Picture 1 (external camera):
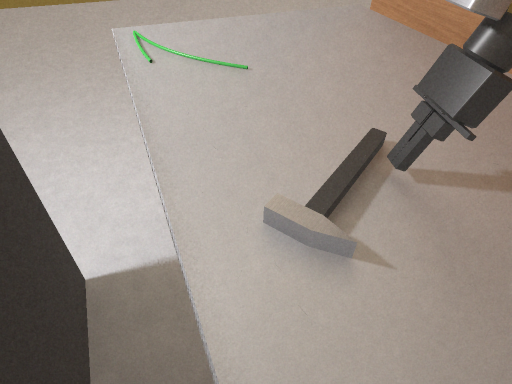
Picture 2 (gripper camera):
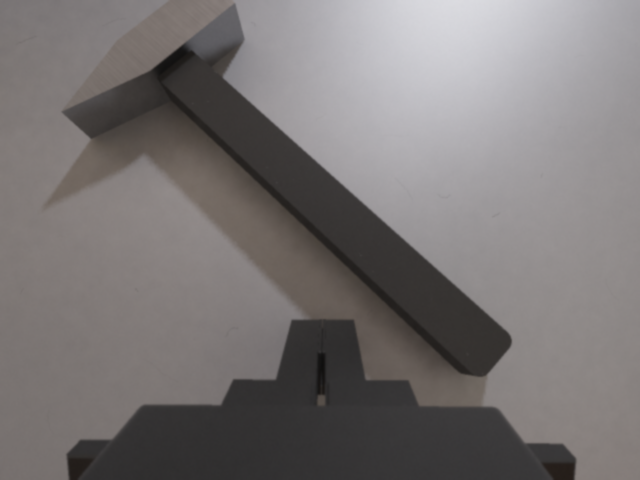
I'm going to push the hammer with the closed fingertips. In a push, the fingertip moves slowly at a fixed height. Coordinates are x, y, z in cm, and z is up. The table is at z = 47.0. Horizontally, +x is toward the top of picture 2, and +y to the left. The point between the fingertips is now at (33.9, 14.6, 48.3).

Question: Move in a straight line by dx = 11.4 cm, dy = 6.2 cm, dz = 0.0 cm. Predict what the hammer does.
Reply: It slides, and turns counterclockwise by about 30° (seen from above).
